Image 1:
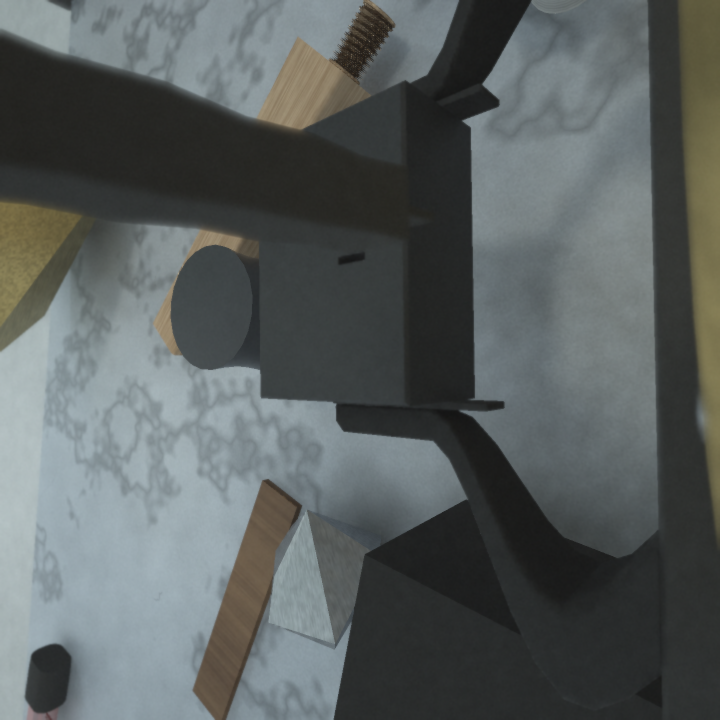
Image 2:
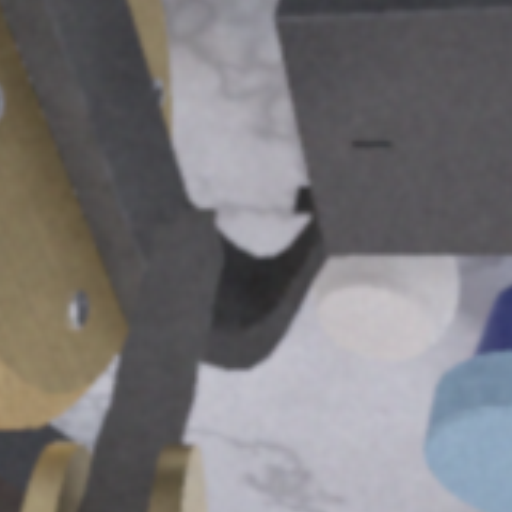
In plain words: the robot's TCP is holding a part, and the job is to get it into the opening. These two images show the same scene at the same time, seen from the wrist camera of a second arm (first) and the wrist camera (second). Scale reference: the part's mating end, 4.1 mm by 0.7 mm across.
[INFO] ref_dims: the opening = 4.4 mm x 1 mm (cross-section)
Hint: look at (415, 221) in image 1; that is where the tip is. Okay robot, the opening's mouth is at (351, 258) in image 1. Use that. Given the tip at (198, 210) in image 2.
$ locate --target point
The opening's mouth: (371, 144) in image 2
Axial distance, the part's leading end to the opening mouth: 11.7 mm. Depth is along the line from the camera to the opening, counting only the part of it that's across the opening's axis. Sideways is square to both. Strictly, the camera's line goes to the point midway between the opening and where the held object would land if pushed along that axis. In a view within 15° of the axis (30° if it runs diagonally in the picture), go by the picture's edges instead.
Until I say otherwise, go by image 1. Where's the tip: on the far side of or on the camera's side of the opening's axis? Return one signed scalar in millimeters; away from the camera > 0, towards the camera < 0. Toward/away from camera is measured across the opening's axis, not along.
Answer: -17.1
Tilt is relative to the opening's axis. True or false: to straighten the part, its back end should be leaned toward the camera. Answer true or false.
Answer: true
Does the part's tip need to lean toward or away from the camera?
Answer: It needs to lean away from the camera.
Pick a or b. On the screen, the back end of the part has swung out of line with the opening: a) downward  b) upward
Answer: a
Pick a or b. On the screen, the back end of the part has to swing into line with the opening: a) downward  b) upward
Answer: b
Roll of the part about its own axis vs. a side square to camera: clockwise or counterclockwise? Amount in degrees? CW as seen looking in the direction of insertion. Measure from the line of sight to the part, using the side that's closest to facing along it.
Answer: 20 deg counterclockwise
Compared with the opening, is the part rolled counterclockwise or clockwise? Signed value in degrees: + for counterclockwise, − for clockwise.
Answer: -2
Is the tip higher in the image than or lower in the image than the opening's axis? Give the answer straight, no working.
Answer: Higher
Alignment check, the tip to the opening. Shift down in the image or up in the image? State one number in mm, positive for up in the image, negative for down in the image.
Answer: -5.2
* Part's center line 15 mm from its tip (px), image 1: (269, 187)
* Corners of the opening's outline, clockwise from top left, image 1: (338, 256), (364, 251), (364, 259), (338, 264)
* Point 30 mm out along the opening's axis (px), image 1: (102, 200)
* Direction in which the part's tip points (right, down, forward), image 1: [0.70, -0.06, 0.72]
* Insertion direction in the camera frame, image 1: [0.66, 0.00, 0.75]
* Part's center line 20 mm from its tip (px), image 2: (163, 353)
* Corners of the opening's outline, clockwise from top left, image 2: (351, 141), (390, 140), (391, 147), (353, 147)
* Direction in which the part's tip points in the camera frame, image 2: [0.09, -0.59, 0.80]
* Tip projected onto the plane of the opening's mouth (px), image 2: (219, 138)
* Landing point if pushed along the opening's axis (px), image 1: (480, 245)
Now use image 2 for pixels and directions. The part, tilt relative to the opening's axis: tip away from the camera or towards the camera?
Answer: Away
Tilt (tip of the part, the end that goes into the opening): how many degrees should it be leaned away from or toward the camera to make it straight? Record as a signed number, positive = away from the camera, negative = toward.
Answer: -4°
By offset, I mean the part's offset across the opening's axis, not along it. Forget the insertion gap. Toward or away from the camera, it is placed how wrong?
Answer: Too far away from the camera
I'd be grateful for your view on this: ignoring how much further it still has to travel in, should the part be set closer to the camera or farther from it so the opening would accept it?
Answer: closer
